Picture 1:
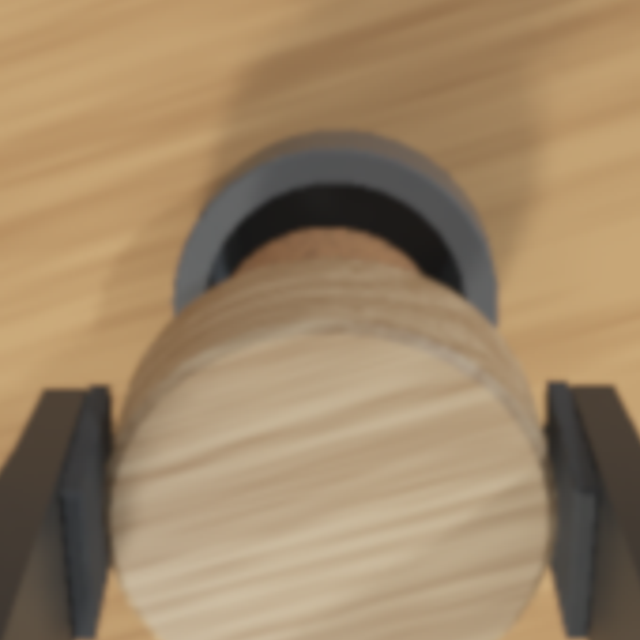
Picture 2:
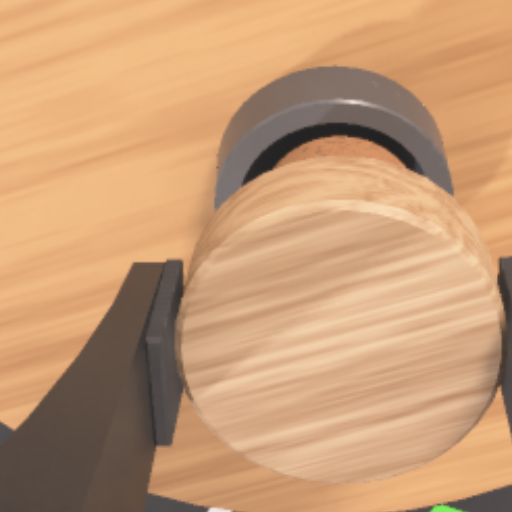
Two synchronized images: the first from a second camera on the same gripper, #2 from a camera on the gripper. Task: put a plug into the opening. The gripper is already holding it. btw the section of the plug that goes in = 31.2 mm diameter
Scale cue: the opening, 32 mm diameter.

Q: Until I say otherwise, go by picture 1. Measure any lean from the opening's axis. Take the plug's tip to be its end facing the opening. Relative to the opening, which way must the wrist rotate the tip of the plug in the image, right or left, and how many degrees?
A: Right, 4 degrees
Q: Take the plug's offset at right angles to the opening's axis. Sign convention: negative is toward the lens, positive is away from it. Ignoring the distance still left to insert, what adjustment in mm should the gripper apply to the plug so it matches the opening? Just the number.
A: -1.5
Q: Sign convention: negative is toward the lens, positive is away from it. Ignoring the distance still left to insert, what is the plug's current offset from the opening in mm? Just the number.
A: 1.5
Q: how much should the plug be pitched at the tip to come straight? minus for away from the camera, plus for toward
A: -8°
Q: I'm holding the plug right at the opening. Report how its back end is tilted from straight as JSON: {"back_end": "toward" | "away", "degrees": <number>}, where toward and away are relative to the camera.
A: {"back_end": "away", "degrees": 8}
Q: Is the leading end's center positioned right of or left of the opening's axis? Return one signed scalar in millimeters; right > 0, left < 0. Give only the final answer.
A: -0.6
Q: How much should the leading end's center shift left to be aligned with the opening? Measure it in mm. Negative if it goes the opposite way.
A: -0.6
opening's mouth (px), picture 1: (334, 310)
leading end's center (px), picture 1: (327, 329)
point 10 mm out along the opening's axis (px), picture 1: (331, 335)
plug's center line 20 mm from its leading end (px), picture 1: (328, 411)
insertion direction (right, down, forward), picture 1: [0.06, -0.29, 0.95]
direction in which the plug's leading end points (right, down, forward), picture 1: [0.01, -0.42, 0.91]
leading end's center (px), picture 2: (339, 210)
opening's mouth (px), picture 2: (334, 205)
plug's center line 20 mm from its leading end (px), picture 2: (340, 268)
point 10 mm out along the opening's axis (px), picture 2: (337, 240)
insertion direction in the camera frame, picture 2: [-0.03, -0.55, 0.84]
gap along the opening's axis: 3.5 mm
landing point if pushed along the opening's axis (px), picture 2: (338, 198)
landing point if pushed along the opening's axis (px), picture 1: (328, 321)
